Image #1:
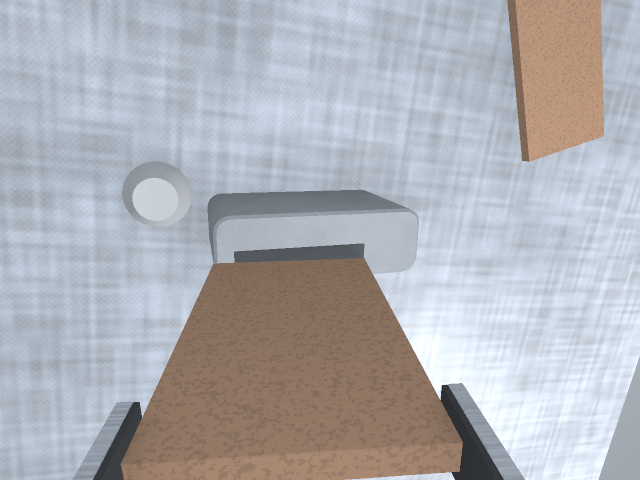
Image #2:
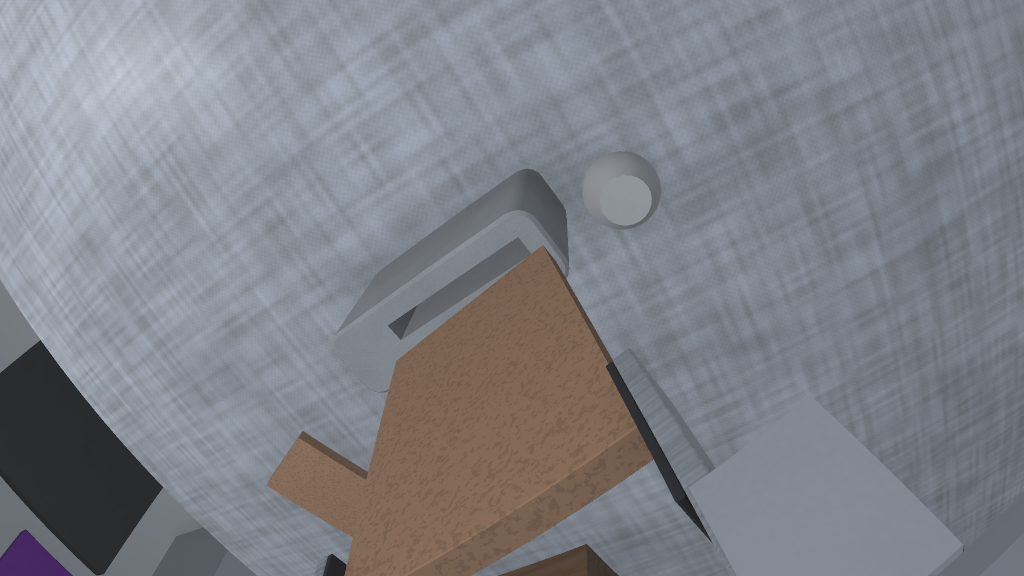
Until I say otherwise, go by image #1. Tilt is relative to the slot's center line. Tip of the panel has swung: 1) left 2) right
2
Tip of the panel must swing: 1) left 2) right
1
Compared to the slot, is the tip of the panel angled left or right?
Right.
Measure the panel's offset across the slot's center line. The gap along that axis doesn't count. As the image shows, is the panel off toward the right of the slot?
No
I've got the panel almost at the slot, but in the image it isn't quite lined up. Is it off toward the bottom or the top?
top
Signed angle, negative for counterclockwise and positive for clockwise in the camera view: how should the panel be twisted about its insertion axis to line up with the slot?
1.8°
